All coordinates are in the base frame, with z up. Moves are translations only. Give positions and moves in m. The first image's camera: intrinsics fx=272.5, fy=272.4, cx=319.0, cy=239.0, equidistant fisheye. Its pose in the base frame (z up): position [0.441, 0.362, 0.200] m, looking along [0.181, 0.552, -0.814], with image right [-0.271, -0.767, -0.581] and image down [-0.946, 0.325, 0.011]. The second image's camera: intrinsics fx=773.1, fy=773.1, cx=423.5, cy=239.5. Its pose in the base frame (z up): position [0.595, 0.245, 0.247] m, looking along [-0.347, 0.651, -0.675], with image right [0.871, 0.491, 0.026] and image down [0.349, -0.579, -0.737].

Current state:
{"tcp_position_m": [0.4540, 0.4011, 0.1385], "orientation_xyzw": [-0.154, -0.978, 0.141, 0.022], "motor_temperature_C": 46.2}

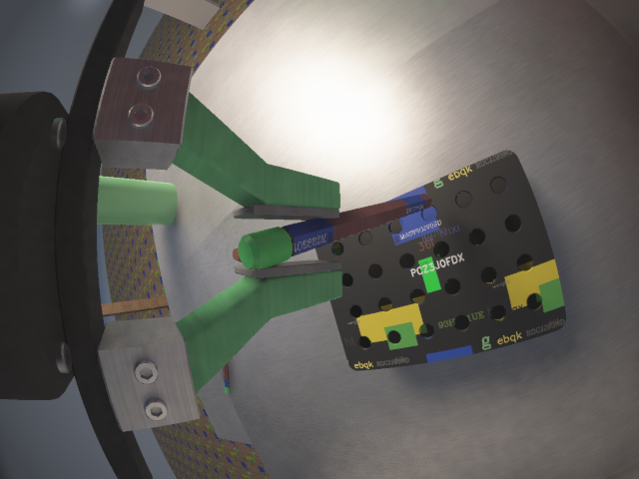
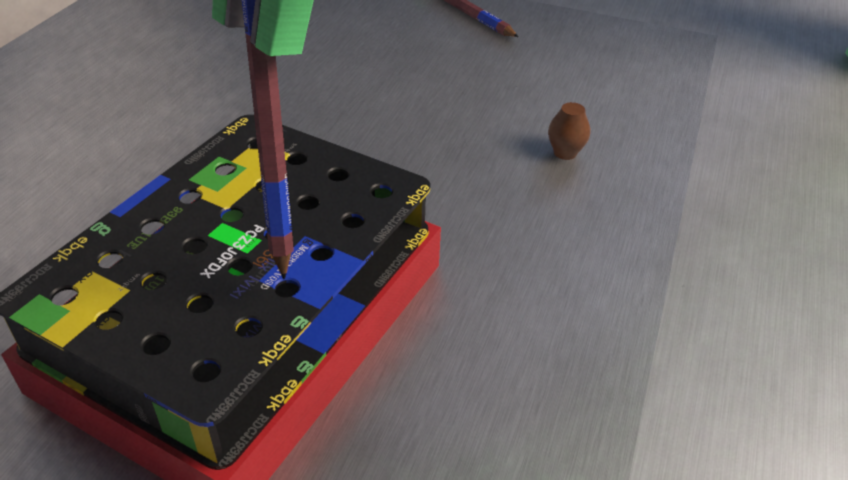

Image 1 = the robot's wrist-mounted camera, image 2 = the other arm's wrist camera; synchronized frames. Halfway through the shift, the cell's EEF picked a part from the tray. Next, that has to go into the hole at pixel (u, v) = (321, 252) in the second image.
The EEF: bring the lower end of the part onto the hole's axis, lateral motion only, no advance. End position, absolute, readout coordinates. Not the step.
[0.4496, 0.4279, 0.1385]
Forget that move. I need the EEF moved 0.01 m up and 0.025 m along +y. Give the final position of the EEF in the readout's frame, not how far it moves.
[0.4540, 0.4261, 0.1485]
